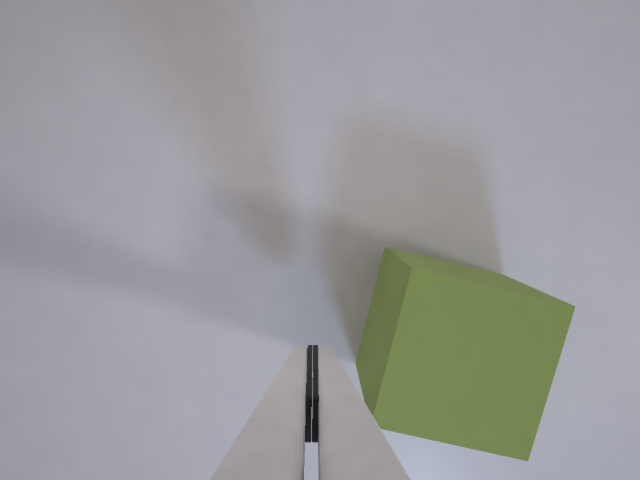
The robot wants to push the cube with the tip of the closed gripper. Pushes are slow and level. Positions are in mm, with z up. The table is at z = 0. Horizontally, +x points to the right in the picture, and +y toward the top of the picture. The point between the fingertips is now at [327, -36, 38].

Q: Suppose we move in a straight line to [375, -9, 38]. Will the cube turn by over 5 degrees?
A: Yes.
